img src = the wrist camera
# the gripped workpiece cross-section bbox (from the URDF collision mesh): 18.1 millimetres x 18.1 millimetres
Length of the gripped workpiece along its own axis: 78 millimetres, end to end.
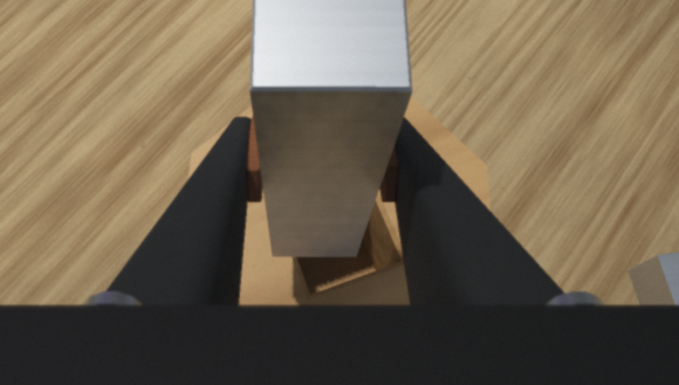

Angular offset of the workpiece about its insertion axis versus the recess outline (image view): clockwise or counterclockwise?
clockwise
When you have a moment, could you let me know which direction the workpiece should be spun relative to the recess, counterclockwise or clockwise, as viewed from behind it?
Counterclockwise
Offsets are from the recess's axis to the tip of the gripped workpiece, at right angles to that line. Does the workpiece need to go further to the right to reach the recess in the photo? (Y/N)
Y
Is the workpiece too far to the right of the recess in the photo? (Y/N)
N
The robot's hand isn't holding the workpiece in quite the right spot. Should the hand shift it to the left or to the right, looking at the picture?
It should shift it to the right.
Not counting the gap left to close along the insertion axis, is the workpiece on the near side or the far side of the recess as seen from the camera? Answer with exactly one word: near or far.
near
